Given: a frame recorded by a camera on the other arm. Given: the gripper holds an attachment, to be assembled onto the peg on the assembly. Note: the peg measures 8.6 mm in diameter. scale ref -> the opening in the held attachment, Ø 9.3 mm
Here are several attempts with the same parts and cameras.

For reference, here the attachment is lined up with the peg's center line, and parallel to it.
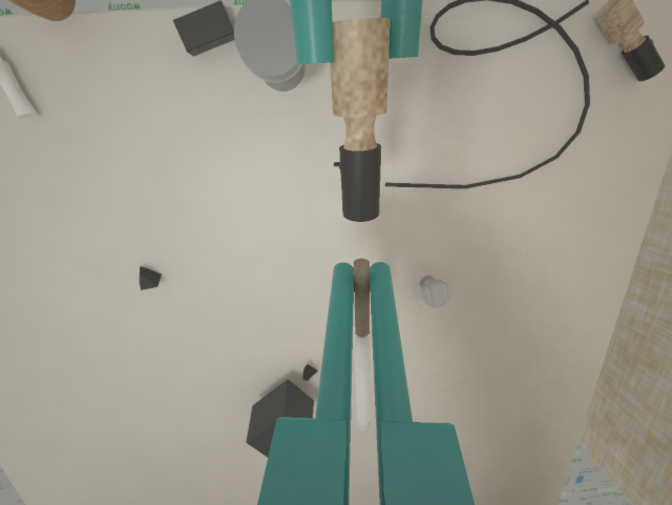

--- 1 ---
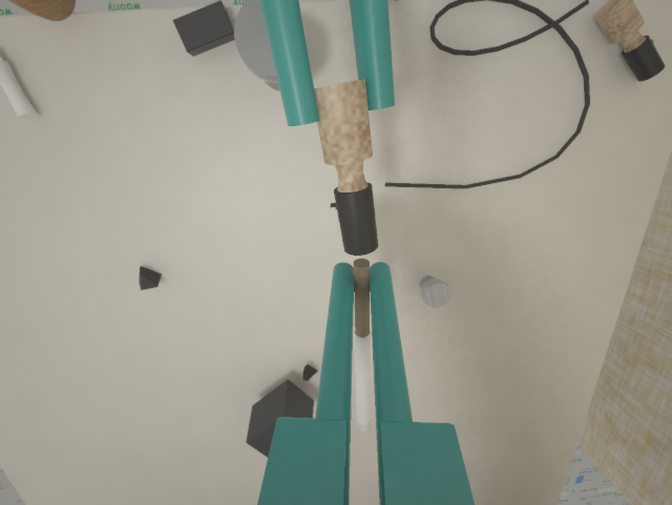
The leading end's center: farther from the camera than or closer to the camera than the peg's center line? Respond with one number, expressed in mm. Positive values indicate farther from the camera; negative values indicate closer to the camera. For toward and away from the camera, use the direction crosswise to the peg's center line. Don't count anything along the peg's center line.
-1.3
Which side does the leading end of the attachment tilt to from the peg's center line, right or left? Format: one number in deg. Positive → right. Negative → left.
7
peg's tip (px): (361, 263)

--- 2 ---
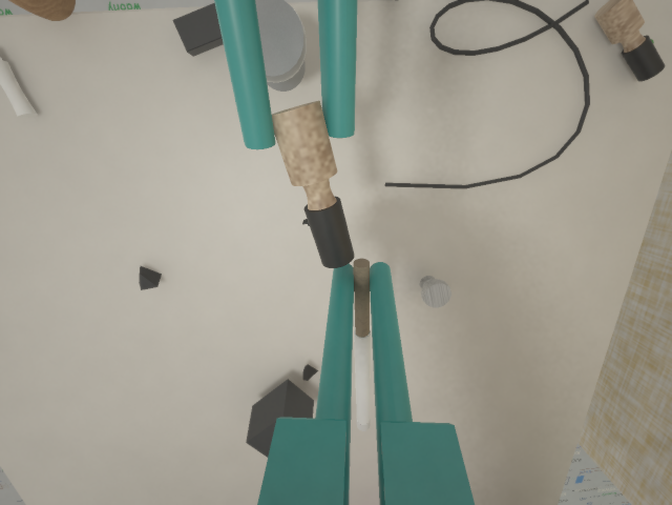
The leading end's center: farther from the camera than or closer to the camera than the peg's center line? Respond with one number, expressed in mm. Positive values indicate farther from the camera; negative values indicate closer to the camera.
-1.8
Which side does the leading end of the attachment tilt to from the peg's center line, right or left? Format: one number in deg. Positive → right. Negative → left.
11
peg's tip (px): (361, 263)

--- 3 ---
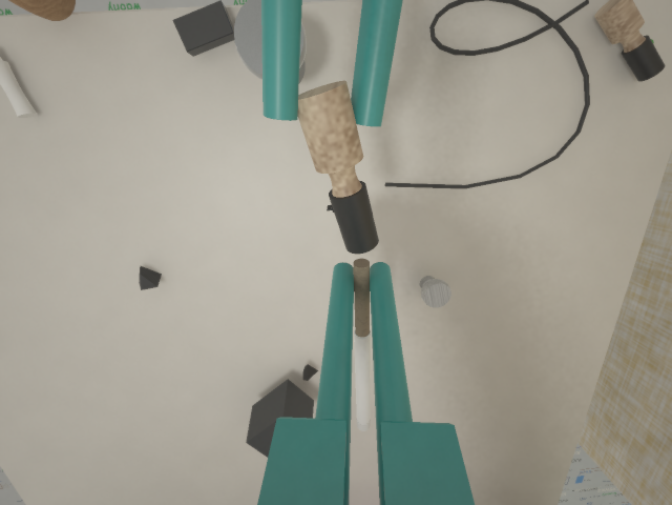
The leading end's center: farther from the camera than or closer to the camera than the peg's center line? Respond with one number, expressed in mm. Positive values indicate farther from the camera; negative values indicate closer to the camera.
1.9
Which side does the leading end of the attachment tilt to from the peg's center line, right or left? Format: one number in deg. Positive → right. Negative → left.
12
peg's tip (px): (361, 263)
